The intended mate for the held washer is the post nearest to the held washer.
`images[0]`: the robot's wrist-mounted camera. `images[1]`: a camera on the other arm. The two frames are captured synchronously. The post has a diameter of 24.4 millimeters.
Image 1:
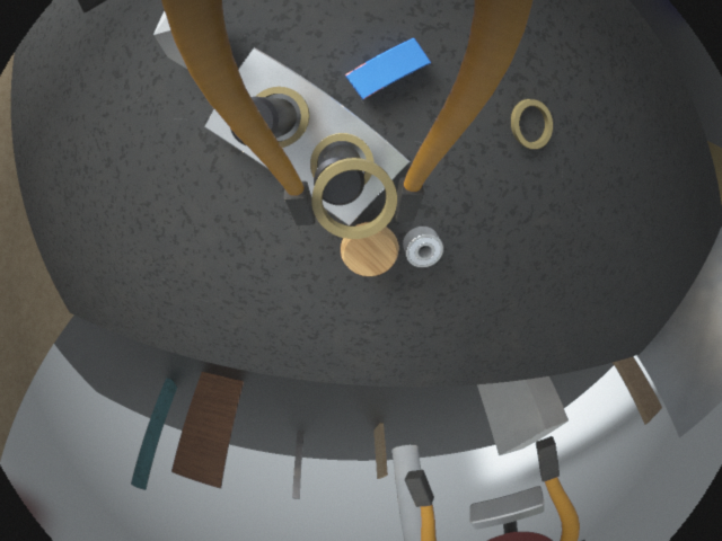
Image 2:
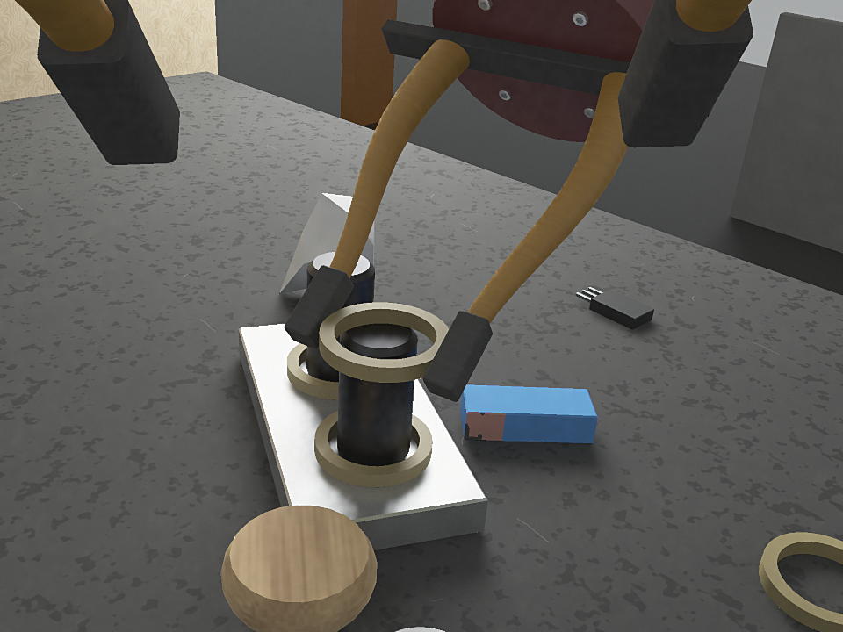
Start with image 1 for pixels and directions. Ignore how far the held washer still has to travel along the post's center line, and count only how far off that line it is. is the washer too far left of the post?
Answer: no
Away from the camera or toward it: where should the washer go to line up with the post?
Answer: Toward it
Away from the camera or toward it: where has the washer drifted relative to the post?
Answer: Away from it
